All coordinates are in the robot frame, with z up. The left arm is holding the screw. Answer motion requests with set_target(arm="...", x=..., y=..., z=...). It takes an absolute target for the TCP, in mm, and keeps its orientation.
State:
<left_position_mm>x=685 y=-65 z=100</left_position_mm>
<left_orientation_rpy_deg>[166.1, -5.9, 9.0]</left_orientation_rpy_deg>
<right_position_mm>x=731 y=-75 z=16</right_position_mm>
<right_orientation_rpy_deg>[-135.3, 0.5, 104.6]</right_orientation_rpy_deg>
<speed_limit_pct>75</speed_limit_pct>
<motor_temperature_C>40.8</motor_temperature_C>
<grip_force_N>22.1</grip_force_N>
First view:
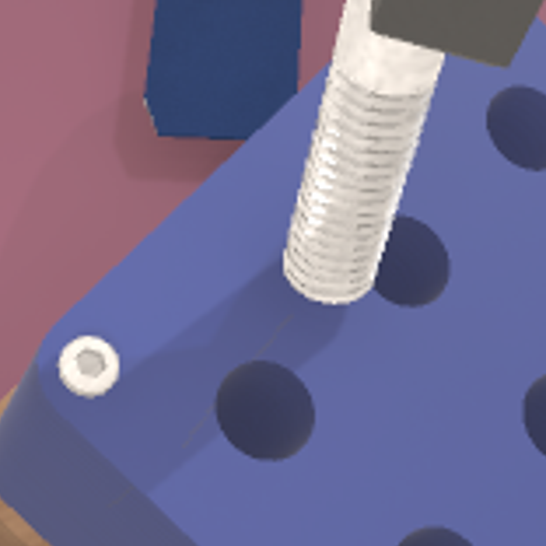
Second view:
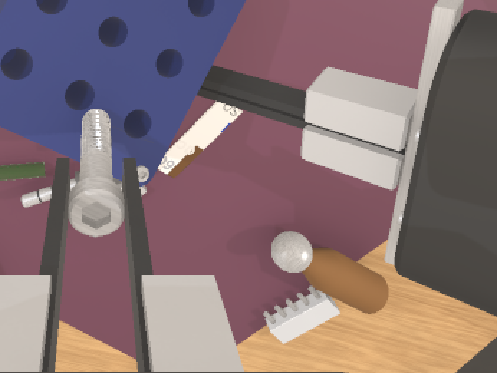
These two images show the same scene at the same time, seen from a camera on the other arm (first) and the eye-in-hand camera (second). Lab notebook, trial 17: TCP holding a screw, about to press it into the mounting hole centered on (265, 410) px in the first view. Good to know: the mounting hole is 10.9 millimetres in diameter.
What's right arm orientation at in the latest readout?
[-135.3, 0.5, 104.6]
